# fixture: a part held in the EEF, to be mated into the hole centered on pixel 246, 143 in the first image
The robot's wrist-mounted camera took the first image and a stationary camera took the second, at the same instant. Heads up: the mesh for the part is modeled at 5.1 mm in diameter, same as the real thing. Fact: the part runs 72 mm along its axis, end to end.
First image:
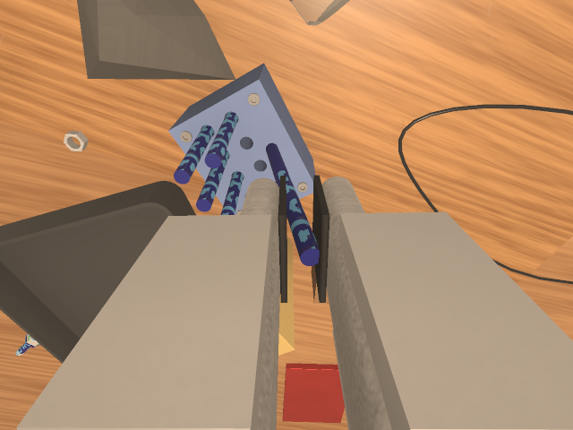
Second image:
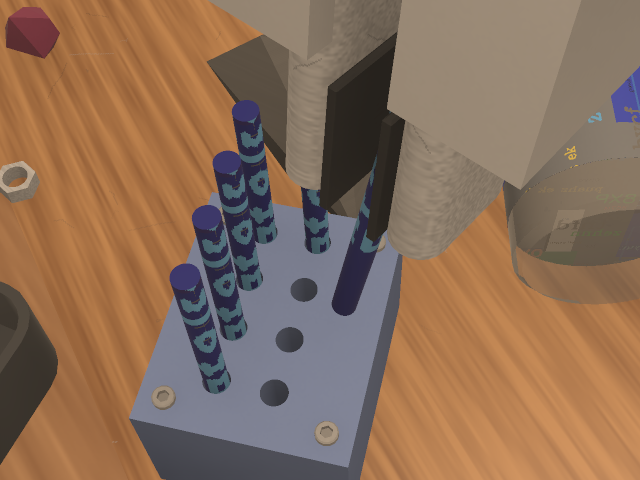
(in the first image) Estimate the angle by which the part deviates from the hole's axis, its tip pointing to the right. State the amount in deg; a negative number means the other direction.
-8.7
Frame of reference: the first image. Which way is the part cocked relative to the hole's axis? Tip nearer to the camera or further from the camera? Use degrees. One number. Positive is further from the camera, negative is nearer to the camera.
4.3
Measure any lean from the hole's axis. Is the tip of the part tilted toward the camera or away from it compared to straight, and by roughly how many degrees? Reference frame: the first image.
Away from the camera, 4.3°
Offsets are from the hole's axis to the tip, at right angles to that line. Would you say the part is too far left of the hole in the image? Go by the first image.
No
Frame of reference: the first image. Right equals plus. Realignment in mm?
-11 mm
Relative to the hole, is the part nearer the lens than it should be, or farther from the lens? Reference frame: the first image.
Nearer
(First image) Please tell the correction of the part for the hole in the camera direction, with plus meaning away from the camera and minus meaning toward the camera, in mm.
+2 mm
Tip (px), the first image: [271, 149]
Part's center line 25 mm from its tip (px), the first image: [280, 173]
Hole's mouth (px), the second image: [304, 289]
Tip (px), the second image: [344, 304]
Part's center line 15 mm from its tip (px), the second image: [355, 271]
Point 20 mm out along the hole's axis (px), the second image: [298, 239]
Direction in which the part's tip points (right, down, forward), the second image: [-0.11, 0.47, 0.88]
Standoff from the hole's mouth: 7 mm
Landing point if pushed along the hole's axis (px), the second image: [344, 319]
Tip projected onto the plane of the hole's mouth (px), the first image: [272, 142]
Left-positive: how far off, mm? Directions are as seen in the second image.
-8 mm
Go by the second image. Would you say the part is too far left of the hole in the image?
No
